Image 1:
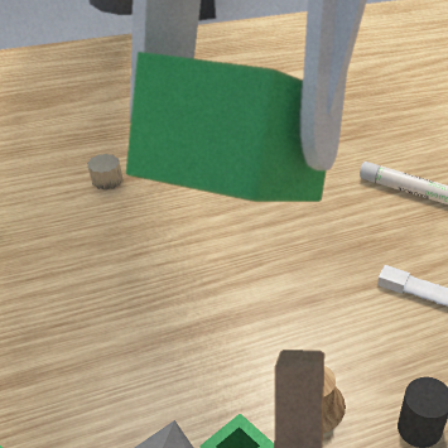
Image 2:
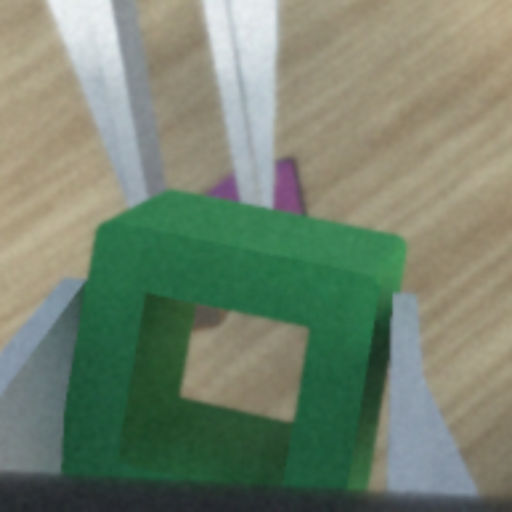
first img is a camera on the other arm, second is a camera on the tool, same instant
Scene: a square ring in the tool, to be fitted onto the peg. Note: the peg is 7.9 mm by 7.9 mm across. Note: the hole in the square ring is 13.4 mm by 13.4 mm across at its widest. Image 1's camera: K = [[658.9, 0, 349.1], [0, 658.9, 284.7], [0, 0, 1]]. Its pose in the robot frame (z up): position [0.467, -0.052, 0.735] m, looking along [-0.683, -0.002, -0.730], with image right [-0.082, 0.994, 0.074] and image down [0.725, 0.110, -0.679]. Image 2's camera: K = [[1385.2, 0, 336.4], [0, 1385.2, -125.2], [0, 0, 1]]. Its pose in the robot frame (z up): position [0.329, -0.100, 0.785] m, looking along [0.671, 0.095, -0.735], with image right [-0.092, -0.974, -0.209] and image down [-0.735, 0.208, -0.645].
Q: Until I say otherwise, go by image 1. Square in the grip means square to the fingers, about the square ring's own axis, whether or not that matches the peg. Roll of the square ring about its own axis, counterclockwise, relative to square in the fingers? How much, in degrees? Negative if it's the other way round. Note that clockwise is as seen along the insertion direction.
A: -7.5
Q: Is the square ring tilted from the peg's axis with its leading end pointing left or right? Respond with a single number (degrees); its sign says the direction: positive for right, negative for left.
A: -7.8
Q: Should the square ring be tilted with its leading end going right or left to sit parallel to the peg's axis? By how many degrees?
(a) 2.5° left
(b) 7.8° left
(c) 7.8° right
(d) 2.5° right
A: c
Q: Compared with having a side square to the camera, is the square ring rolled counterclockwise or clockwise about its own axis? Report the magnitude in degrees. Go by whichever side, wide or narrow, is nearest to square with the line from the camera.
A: 32.1° clockwise
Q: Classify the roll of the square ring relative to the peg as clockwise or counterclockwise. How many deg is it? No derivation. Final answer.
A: 22.2° clockwise
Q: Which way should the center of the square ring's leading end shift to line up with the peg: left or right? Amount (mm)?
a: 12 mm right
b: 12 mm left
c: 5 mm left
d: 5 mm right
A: a
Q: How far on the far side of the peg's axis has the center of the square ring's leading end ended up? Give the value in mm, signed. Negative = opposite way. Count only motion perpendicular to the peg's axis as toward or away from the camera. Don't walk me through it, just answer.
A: 3
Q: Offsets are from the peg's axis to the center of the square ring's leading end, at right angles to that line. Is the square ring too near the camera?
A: No
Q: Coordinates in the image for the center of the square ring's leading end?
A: x=229, y=189
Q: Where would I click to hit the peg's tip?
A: x=300, y=355
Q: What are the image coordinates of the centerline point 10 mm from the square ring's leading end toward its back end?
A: x=237, y=126
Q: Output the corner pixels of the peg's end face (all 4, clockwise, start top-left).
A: x=283, y=349, x=320, y=350, x=318, y=362, x=279, y=360
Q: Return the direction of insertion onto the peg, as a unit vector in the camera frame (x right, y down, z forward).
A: [-0.03, 0.98, 0.21]
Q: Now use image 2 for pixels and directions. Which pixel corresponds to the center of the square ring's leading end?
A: x=263, y=338
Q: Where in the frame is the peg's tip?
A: x=178, y=299
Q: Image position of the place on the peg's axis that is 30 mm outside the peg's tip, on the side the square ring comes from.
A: x=126, y=360
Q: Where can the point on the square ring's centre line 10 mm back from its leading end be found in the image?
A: x=236, y=368
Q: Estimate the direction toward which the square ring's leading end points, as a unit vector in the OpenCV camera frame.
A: [0.17, 0.08, 0.98]
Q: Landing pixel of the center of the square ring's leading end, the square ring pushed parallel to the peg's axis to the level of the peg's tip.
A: x=287, y=286
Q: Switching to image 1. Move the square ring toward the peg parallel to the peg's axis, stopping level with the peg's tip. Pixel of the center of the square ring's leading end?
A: x=230, y=351
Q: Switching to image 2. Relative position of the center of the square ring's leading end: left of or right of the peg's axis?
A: right
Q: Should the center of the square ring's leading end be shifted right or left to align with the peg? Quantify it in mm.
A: 12 mm left
